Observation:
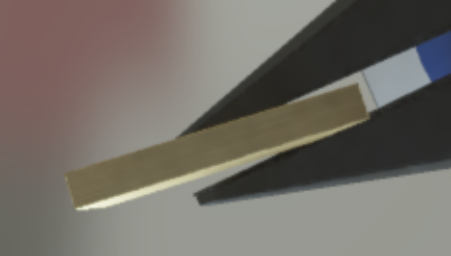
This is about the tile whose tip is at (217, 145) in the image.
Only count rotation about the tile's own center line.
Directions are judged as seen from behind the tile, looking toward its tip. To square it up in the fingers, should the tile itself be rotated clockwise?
Yes
